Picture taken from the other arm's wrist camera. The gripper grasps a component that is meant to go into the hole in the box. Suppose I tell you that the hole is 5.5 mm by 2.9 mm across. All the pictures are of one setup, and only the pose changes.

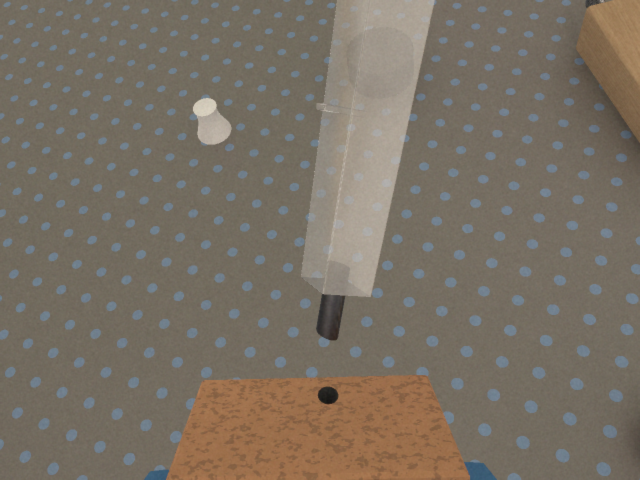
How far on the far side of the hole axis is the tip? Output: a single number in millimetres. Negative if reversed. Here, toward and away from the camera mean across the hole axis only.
+0.1
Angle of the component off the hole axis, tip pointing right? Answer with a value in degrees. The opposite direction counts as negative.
-10
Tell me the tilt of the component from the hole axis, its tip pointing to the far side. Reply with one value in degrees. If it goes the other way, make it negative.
-3
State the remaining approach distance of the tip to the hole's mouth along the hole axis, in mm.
9.2 mm

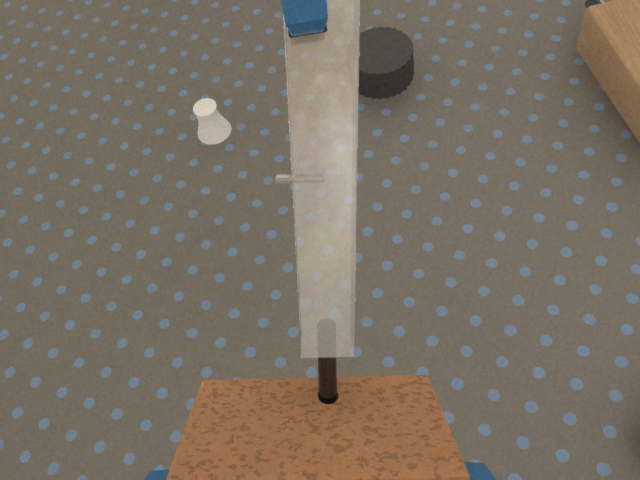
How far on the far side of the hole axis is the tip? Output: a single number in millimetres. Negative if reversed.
+0.1
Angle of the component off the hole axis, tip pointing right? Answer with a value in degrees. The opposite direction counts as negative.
0
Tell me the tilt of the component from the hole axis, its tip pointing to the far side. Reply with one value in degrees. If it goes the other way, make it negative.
0
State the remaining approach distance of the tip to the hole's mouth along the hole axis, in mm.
0.6 mm

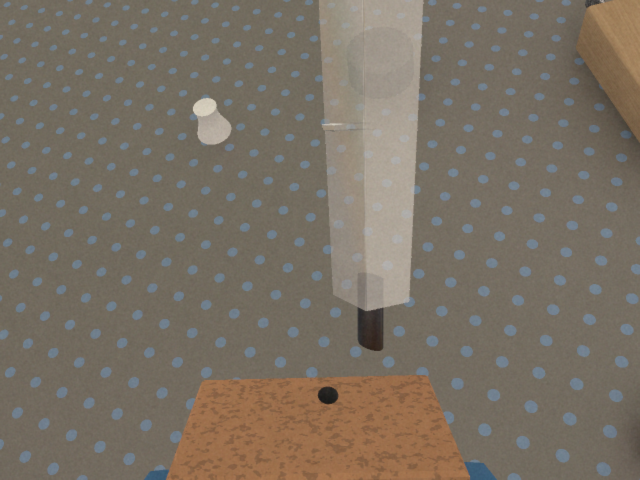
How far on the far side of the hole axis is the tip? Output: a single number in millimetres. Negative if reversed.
+0.9
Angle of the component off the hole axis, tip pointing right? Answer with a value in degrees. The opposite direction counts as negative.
0
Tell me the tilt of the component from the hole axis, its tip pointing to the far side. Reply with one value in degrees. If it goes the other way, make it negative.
0
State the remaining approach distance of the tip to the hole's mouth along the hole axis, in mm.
7.2 mm

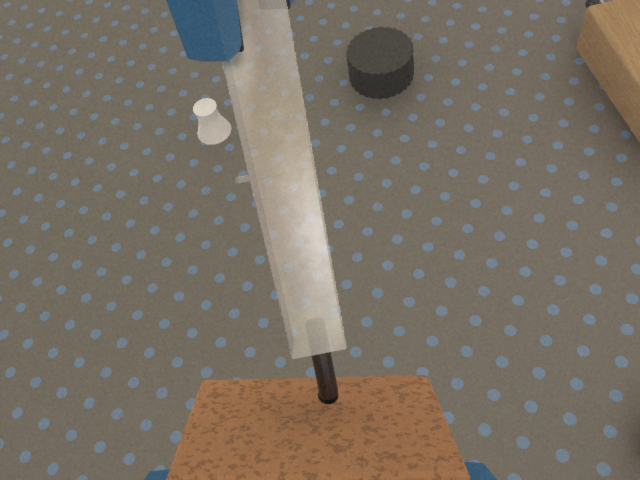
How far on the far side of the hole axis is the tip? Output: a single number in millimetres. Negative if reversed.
-4.3
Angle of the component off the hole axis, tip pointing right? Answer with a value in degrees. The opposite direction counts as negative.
+10
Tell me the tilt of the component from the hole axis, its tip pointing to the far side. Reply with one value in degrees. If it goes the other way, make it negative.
-5
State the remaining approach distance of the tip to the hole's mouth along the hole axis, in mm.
2.5 mm
